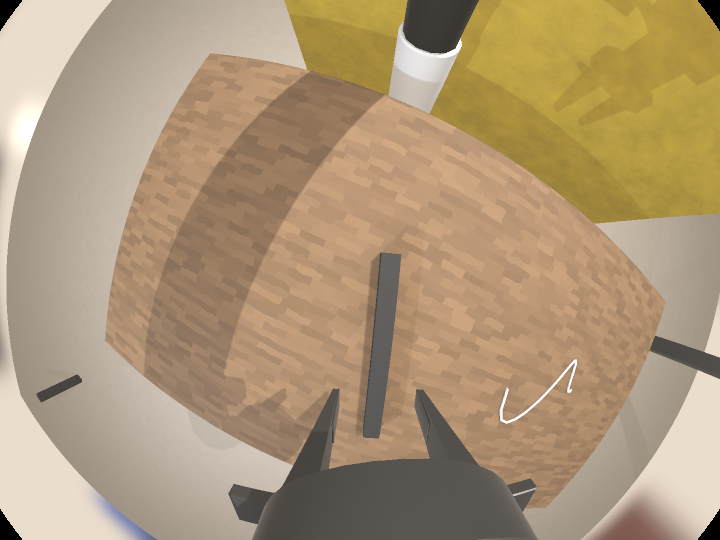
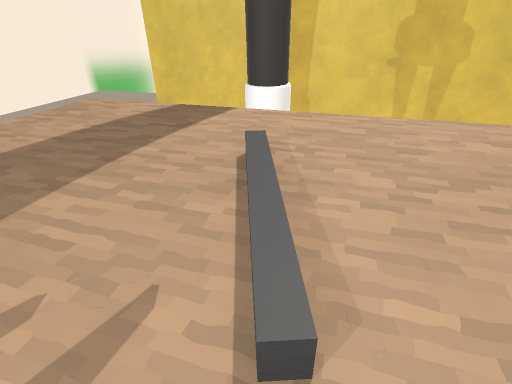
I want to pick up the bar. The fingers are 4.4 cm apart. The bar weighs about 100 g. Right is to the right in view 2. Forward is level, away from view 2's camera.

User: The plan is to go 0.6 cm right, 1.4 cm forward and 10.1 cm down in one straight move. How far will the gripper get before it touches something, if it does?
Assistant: All the way
